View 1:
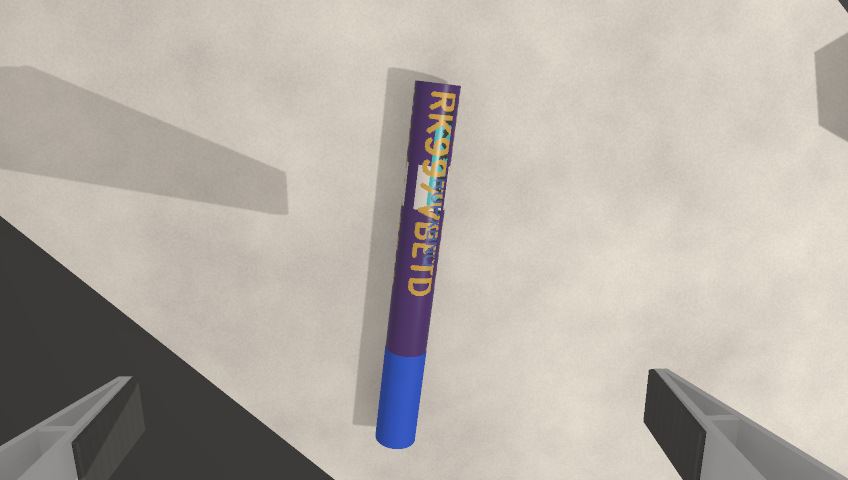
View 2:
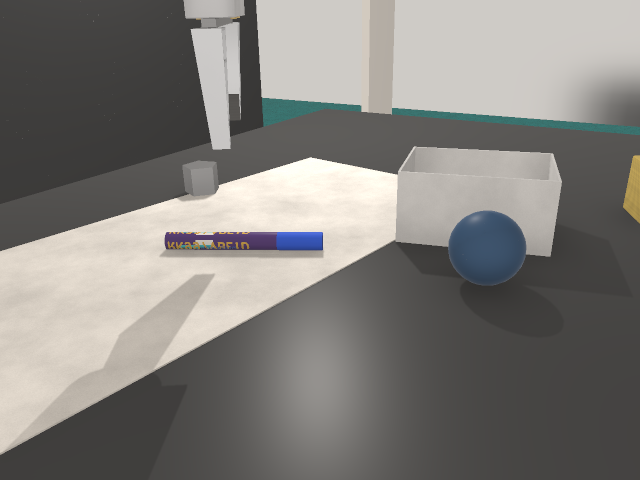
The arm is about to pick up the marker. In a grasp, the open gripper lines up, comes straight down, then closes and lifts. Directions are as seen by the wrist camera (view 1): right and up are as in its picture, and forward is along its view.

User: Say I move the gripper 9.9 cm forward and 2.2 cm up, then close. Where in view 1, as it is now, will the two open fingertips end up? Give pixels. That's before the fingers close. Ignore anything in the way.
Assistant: [268, 273] and [549, 269]

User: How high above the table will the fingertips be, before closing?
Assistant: 0.5 cm

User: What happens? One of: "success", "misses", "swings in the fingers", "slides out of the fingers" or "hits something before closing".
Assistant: success
